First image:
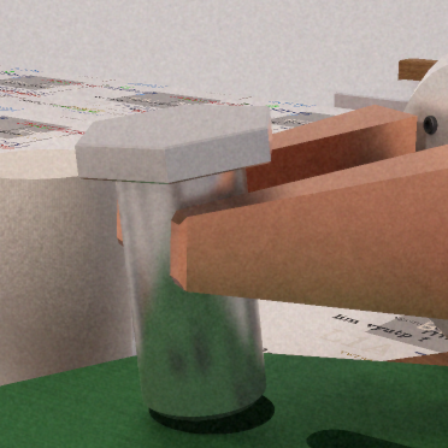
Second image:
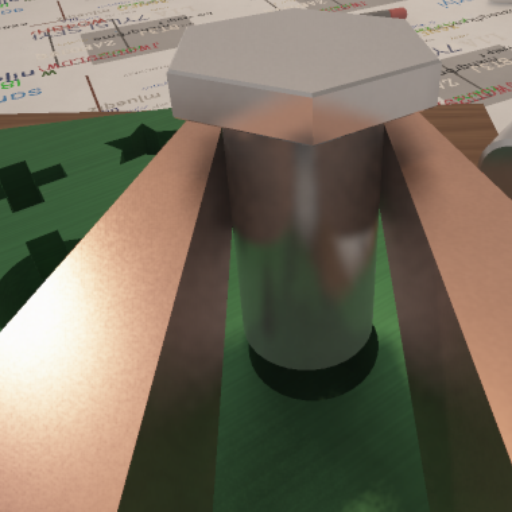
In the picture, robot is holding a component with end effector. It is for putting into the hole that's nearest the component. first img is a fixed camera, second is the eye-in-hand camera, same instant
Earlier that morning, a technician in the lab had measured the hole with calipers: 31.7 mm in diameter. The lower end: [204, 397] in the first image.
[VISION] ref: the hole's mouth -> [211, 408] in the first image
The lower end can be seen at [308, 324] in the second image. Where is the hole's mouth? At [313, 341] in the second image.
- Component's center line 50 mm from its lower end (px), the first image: [183, 204]
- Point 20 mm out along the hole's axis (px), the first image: [211, 332]
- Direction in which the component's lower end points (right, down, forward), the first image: [0.11, 0.96, 0.24]
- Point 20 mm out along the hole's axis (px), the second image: [310, 284]
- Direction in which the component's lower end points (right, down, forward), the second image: [0.01, 0.86, 0.52]
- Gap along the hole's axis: 4 mm
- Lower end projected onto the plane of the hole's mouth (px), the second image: [308, 334]
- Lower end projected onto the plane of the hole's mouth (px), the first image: [204, 411]

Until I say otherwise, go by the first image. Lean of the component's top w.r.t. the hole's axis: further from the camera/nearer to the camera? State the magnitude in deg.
Nearer, 1°

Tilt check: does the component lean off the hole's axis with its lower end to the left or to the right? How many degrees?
Right, 6°

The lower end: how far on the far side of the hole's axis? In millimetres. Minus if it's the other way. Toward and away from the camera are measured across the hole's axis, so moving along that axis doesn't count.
-2

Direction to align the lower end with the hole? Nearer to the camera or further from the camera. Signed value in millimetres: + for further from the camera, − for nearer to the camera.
2

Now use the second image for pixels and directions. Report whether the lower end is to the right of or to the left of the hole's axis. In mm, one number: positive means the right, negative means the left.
-1
